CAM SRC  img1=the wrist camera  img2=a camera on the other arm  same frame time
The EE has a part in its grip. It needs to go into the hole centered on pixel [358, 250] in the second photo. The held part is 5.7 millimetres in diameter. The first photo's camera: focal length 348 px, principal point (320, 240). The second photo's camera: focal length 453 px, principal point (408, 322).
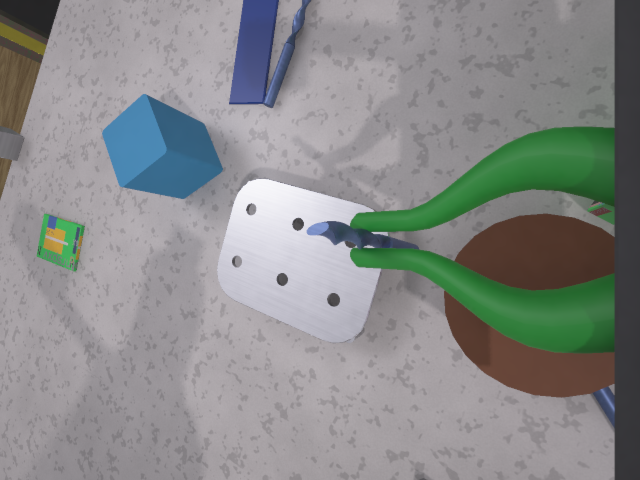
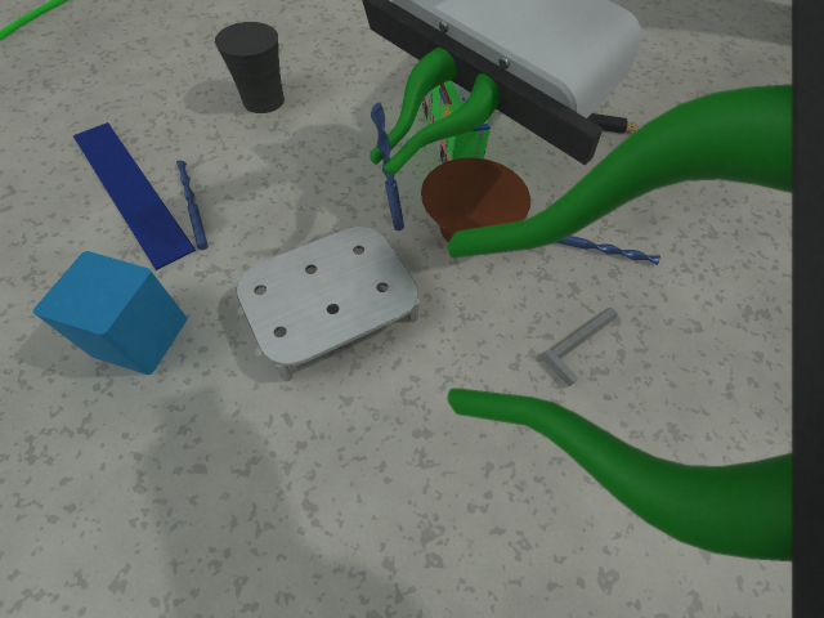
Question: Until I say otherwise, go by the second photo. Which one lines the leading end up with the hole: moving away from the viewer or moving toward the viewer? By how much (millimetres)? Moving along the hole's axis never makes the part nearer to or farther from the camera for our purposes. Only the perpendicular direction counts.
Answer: Toward, 14.1 mm
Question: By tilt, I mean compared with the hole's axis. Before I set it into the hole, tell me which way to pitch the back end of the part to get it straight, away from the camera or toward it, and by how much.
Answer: Away from the camera by 2.8°
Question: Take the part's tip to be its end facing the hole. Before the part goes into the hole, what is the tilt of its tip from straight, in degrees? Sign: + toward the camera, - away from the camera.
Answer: -2.8°
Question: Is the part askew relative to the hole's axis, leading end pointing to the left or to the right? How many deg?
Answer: Right, 7.7 degrees
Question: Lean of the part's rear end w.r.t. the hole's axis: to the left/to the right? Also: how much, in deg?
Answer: Left, 7.7 degrees
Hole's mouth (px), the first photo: (351, 241)
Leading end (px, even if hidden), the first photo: (412, 251)
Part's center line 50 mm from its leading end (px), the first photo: (362, 239)
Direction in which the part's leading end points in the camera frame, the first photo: [0.50, 0.09, 0.86]
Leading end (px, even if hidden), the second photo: (399, 227)
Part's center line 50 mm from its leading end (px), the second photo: (385, 154)
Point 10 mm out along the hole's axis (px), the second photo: (357, 237)
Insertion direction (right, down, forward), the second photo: [-0.03, 0.50, 0.86]
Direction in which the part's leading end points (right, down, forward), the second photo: [0.10, 0.45, 0.89]
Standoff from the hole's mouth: 0.5 mm
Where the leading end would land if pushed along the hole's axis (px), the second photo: (399, 227)
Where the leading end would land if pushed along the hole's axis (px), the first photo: (412, 251)
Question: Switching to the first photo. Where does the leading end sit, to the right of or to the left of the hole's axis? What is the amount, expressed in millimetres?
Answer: Right, 25.6 mm
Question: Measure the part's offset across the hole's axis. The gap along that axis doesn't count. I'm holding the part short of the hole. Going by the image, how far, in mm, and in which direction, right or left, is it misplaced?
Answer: 25.6 mm, right
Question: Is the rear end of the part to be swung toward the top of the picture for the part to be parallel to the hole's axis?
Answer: No
